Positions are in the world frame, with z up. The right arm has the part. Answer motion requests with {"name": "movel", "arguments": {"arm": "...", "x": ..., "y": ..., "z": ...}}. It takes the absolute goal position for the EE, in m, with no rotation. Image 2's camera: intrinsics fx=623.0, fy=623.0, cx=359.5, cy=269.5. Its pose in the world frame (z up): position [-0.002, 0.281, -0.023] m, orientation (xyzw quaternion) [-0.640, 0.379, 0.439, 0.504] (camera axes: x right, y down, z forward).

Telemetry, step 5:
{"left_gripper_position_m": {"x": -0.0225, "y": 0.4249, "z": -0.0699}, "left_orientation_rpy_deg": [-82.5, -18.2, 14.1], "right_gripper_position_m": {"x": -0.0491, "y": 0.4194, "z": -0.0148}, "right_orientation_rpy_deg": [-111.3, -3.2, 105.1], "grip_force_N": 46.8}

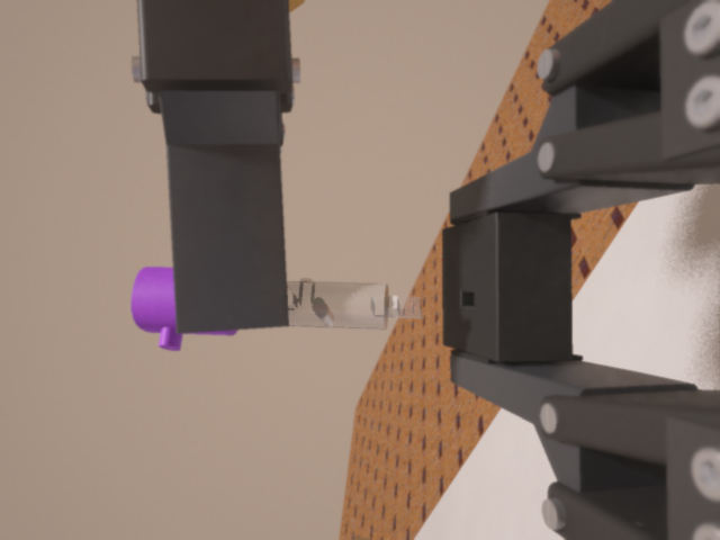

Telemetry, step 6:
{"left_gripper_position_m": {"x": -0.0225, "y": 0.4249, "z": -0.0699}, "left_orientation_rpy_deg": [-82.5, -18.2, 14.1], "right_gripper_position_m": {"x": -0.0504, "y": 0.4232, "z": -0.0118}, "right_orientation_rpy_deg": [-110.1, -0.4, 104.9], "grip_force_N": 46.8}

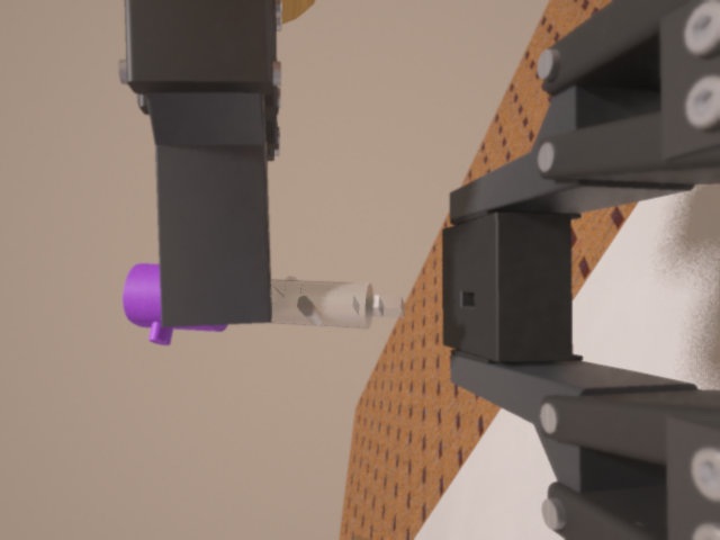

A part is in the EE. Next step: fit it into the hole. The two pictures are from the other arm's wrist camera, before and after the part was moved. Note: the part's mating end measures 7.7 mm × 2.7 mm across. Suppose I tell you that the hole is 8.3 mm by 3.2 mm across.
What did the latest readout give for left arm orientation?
[-82.5, -18.2, 14.1]
